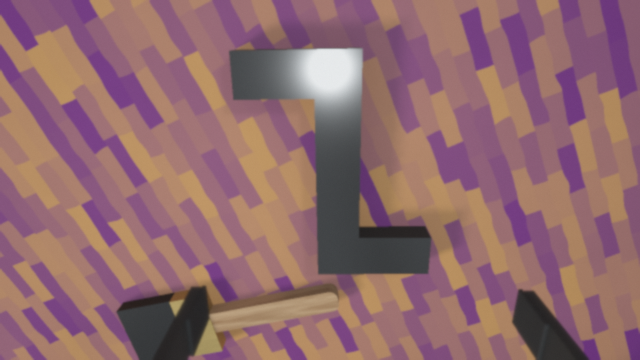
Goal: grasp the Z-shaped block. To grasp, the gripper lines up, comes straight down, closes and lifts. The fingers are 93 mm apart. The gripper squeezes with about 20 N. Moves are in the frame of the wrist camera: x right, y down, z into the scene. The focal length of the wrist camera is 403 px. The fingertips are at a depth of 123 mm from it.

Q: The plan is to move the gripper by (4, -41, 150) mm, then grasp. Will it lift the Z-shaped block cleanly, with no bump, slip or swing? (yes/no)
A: yes

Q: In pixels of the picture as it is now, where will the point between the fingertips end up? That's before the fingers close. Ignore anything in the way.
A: (344, 175)

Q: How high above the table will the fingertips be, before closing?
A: 16 mm

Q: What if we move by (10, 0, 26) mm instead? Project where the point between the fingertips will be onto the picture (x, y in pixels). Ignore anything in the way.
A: (382, 282)

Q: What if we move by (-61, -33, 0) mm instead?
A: (160, 193)

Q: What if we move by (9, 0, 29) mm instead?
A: (375, 279)

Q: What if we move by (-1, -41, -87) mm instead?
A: (451, 142)

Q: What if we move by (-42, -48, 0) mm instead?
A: (223, 146)

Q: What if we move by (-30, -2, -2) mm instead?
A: (260, 297)

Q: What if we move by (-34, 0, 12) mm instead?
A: (256, 292)
